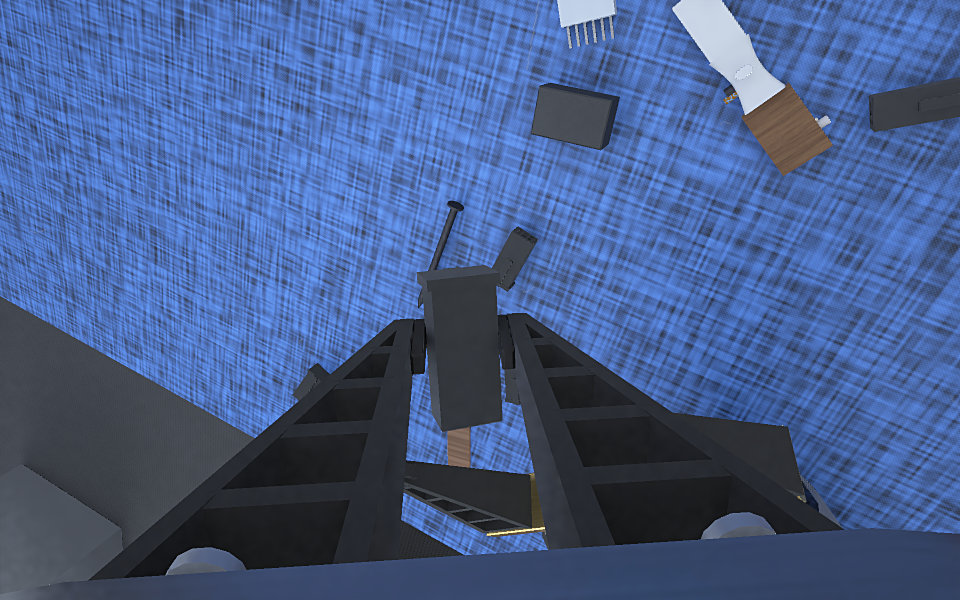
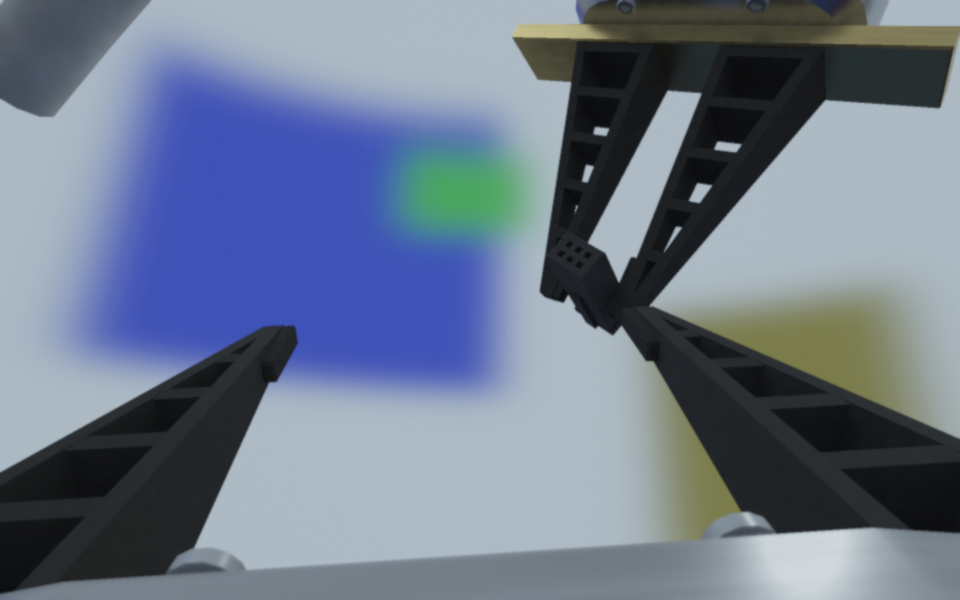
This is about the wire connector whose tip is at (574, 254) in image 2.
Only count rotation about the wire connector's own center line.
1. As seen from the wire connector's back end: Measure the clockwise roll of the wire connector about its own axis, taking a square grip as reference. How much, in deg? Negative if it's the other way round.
-14
